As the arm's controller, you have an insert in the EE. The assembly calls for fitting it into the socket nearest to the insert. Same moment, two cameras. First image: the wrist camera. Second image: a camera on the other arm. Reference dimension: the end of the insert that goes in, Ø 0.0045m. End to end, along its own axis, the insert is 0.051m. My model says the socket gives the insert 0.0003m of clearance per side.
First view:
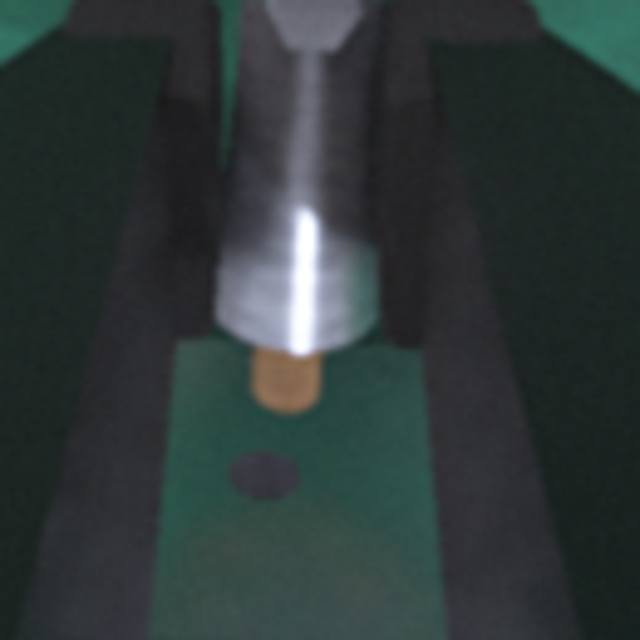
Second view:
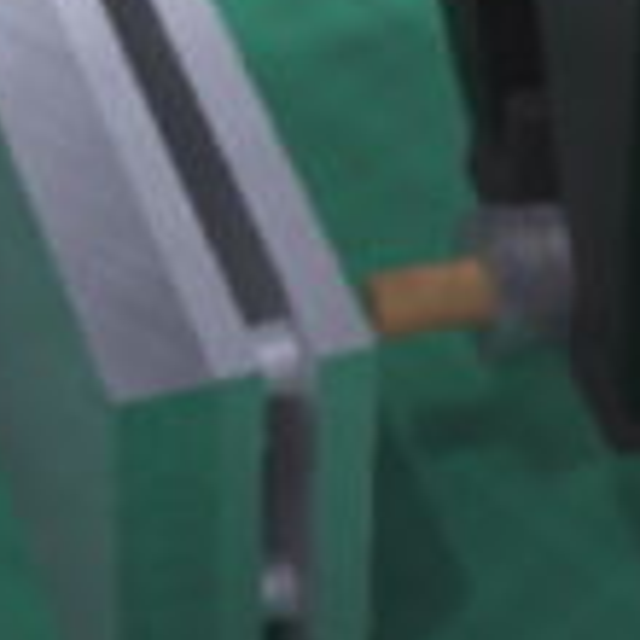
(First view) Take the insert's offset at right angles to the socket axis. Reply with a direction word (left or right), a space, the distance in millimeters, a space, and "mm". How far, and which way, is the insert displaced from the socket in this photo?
right 1.5 mm

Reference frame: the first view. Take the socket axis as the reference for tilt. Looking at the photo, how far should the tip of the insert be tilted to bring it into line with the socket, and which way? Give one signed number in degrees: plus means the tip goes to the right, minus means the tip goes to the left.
3°
